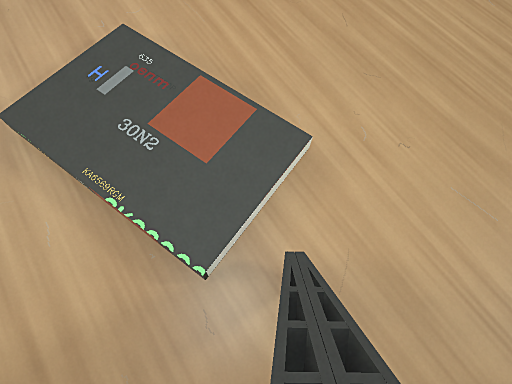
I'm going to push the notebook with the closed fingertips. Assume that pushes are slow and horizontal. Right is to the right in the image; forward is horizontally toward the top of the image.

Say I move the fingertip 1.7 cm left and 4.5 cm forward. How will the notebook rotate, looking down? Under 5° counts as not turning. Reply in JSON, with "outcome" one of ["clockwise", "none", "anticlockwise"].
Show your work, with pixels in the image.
The push goes from (293, 267) to (253, 173).
In the image, it goes mostly up.
The center of mass is at (158, 132).
The push's line passes right of the center of mass.
Pushing up, right of the center of mass, turns it counterclockwise.
Answer: {"outcome": "anticlockwise"}

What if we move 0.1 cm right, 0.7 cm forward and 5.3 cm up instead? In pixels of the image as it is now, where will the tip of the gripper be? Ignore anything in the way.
(321, 203)
